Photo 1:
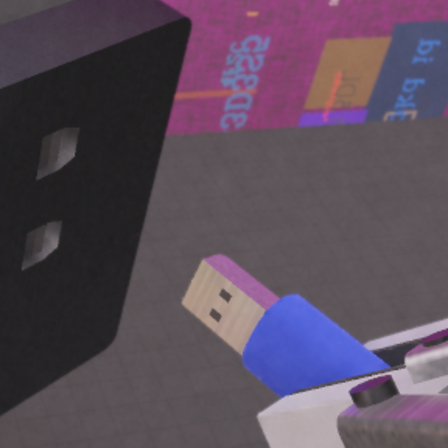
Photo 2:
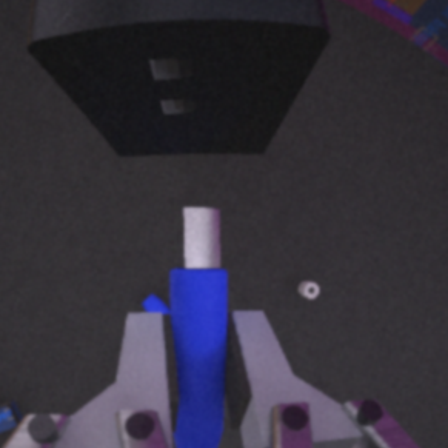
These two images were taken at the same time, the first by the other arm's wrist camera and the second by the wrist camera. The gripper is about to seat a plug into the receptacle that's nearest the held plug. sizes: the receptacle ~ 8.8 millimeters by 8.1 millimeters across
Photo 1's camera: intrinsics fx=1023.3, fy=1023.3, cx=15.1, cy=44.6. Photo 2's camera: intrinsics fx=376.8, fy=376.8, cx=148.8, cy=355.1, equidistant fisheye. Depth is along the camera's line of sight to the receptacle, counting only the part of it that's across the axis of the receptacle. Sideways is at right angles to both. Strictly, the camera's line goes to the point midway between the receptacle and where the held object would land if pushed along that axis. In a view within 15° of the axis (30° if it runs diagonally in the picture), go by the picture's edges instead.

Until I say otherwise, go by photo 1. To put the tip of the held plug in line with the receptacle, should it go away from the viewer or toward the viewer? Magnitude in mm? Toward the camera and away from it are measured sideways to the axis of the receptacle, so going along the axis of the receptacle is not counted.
toward, 6 mm

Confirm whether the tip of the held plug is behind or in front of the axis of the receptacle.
behind
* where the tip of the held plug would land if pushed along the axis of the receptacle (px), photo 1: (70, 165)
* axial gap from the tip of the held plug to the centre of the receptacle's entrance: 29 mm
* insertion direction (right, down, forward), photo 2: [-0.02, -0.97, -0.24]
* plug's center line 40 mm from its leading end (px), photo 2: (197, 402)
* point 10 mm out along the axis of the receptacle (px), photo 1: (101, 185)
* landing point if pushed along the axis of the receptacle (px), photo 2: (191, 78)
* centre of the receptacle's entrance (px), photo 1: (58, 150)
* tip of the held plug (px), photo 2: (197, 209)
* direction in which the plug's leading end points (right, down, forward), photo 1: [-0.64, -0.48, 0.61]

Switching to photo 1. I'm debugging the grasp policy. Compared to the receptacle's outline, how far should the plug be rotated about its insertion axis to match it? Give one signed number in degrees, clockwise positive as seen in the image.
-17°

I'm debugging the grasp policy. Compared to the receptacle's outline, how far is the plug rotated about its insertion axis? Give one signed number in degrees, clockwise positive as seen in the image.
17°
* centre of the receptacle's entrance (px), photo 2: (172, 69)
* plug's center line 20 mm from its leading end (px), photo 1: (315, 366)
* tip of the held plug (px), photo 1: (204, 275)
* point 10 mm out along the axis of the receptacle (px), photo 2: (174, 111)
